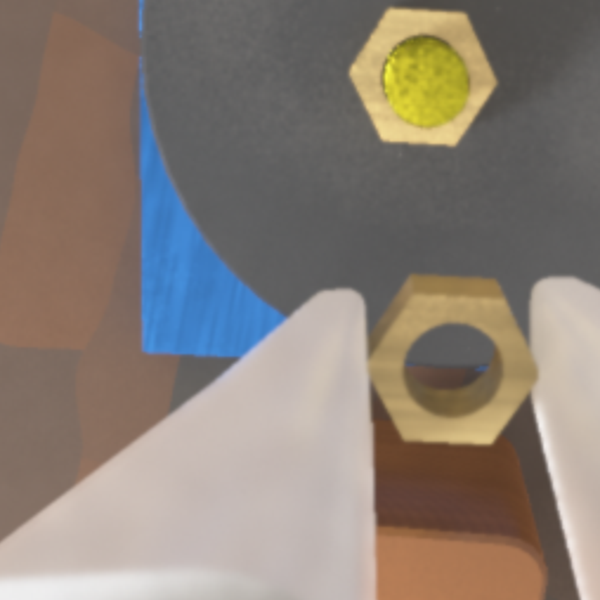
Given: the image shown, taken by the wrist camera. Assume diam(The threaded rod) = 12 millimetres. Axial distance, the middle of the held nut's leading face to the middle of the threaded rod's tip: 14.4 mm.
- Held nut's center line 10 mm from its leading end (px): (453, 370)
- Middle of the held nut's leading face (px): (447, 345)
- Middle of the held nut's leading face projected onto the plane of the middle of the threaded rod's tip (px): (441, 315)
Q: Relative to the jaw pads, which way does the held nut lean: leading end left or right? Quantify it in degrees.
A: 0°
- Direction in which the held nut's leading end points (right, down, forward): [-0.03, -0.30, 0.95]
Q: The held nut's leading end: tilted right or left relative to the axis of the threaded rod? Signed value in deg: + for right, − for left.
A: 0
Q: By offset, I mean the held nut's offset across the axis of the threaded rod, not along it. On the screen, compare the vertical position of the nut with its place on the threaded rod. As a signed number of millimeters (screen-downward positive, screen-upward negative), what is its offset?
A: +32.7 mm
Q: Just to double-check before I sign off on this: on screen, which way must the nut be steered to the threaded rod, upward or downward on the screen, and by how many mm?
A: Upward, 32.7 mm
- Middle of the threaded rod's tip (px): (428, 86)
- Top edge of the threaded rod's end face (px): (428, 42)
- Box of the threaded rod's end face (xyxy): [386, 42, 470, 128]
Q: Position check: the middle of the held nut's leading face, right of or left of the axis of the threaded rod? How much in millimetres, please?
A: 2.1 mm right
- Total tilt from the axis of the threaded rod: 0°
